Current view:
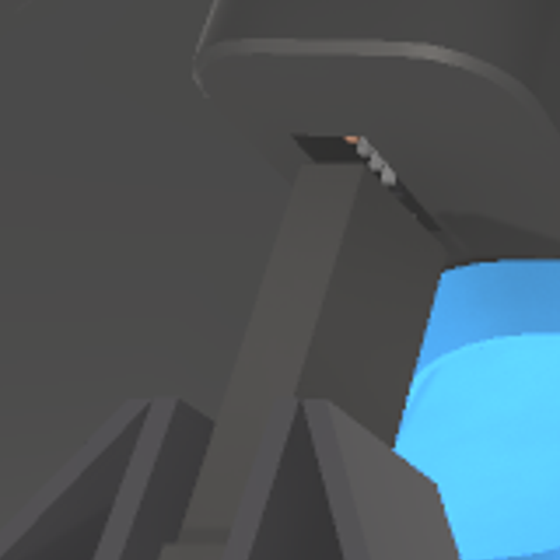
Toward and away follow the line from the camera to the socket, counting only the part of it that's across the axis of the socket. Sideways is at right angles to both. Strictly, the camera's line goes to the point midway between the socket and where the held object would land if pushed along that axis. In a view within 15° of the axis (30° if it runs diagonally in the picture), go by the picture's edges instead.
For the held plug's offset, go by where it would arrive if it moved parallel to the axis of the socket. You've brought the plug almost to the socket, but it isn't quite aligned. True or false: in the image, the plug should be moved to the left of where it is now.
True
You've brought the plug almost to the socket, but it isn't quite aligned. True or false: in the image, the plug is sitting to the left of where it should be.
False
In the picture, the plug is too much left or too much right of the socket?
Too much right
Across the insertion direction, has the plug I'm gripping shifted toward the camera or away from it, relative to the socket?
It has shifted away from the camera.
